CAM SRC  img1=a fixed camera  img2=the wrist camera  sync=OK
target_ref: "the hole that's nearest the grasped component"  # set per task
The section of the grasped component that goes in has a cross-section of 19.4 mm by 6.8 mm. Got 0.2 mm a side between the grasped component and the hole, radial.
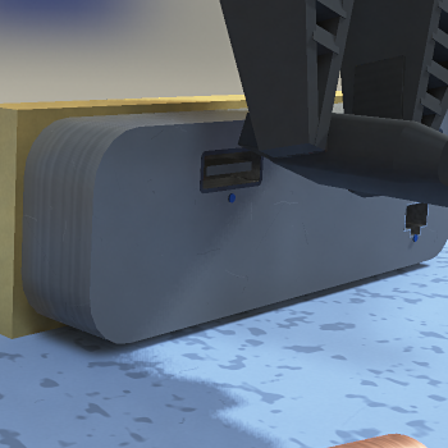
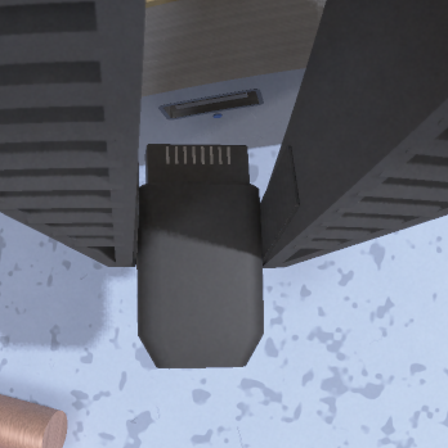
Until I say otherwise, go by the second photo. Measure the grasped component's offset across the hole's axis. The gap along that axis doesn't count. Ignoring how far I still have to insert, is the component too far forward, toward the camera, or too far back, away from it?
It's too far forward.
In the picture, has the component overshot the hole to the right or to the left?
It has overshot to the left.
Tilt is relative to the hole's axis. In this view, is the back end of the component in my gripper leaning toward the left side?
Yes
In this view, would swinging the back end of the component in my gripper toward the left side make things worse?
Yes
